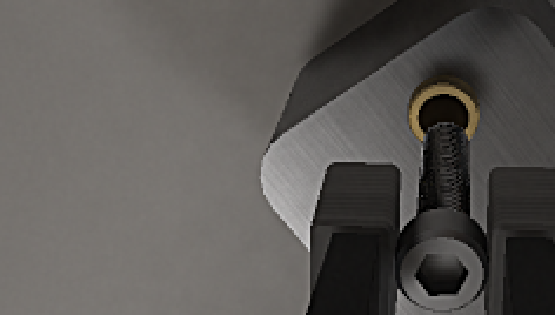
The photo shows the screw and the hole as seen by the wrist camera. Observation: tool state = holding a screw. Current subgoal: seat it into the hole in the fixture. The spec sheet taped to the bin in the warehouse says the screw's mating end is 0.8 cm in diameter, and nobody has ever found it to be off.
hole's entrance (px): [443, 117]
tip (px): [445, 143]
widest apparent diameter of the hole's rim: 52 px
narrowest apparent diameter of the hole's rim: 47 px
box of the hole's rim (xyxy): [417, 94, 469, 141]
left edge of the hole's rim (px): [417, 117]
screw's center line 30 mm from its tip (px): [442, 243]
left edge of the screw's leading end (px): [422, 142]
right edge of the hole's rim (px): [469, 118]
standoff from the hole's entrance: 13.1 mm
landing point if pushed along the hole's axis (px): [446, 109]

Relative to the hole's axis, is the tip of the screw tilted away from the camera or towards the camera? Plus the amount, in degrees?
0°

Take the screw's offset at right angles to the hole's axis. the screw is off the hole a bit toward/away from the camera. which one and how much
toward, 1.6 mm

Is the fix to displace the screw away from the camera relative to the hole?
Yes
